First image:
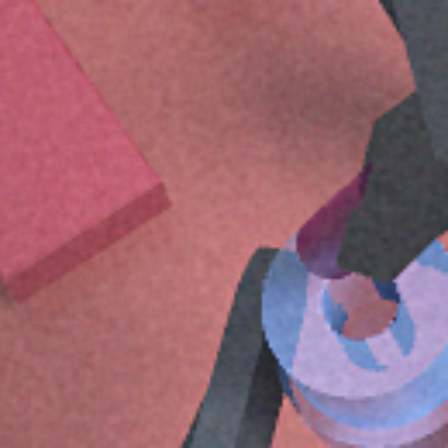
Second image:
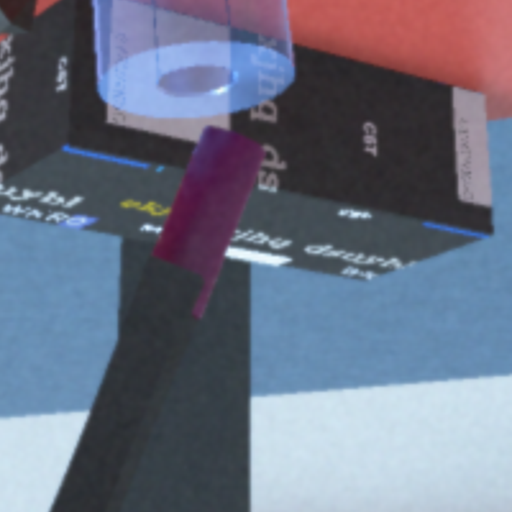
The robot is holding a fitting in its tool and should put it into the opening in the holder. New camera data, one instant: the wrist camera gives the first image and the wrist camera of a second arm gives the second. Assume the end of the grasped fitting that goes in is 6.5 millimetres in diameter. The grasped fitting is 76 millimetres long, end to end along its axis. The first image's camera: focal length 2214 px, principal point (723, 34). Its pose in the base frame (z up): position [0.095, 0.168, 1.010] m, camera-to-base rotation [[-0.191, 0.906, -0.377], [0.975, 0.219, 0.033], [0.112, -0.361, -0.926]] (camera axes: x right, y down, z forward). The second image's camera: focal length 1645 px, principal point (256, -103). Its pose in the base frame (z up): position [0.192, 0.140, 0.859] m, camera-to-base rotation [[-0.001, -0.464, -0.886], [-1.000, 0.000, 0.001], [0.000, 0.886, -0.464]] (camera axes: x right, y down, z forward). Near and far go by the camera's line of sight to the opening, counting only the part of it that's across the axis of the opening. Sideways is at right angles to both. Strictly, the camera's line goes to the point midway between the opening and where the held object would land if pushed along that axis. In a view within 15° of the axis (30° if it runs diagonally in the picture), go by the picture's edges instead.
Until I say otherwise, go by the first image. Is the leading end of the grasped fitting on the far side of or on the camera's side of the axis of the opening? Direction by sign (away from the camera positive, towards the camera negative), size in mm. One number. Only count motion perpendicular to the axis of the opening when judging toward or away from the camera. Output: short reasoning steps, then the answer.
The first image: leading end at (328, 247), opening at (359, 300)
The second image: leading end at (235, 138), opening at (197, 81)
Let g be the gap along the axis, d the offset away from the first image's camera, and s the offset to the right in the first image
s ≈ -0.3 mm
In the first image it looks 5.8 mm out along the axis: 0.29 g + 0.96 d = 5.8
In the second image it looks 5.8 mm out along the axis: 0.93 g + 0.28 d + 0.25 s = 5.8
Solving: g = 4.9 mm, d = 4.5 mm
Answer: 4.5
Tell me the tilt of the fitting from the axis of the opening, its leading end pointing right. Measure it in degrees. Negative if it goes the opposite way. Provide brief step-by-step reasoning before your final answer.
Leading end at (328, 247)
20 mm back along its center line: (407, 179)
If it were straight, that would be at (292, 182)
The difference has a component of 102.6 px right
At about 11.8 px/mm, that's 102.6 / 11.8 = 8.7 mm
Its tail end leans asin(8.7 / 20) = 26° that way, so its leading end points left
Answer: -26
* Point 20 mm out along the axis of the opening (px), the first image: (328, 241)
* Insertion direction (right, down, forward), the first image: [-0.01, 0.37, 0.93]
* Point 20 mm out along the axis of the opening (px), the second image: (214, 288)
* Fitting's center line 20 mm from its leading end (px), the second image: (155, 339)
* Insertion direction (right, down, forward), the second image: [-0.10, -0.87, 0.48]
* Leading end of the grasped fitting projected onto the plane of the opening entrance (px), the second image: (230, 91)
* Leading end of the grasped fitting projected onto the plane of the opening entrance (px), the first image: (335, 261)
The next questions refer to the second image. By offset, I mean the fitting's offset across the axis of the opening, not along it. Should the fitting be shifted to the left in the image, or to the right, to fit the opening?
It should be shifted to the left.
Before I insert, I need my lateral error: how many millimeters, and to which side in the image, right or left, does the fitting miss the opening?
3.2 mm, right
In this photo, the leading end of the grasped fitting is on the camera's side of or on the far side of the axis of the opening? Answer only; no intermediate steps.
Far side
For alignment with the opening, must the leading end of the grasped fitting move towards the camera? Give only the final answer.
Yes
